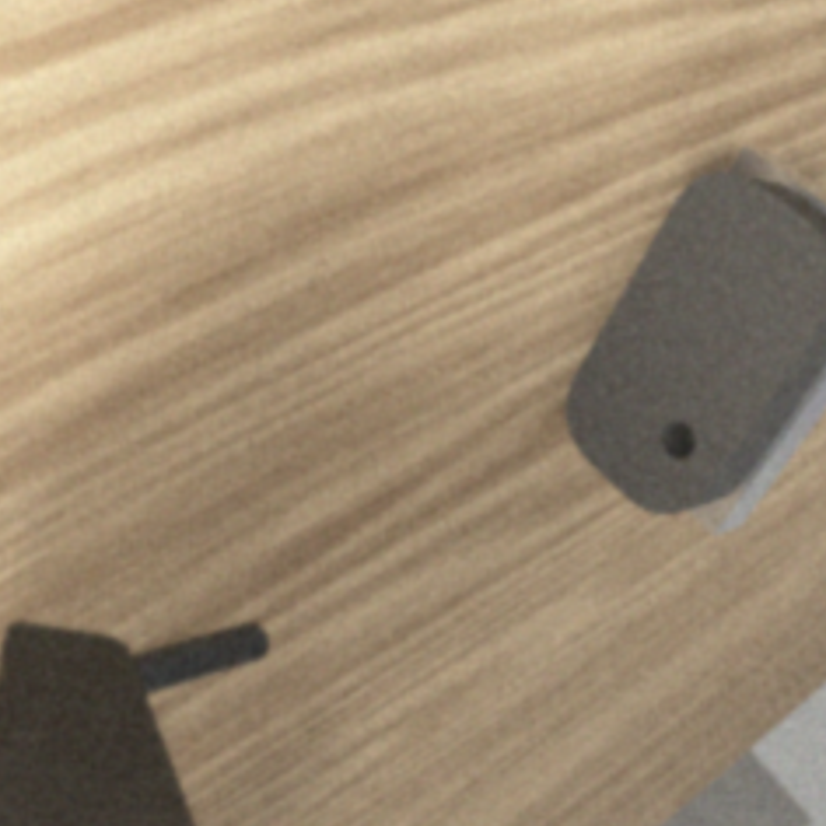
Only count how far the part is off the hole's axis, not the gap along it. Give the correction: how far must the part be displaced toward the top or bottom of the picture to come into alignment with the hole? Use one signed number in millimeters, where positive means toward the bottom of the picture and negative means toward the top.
-9.0 mm
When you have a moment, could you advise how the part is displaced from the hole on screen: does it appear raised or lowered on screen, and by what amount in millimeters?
Lowered, 9.0 mm
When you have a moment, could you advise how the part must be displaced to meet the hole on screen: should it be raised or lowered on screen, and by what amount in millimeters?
Raised, 9.0 mm
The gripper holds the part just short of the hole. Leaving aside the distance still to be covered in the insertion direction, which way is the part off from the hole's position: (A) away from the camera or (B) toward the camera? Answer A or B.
A
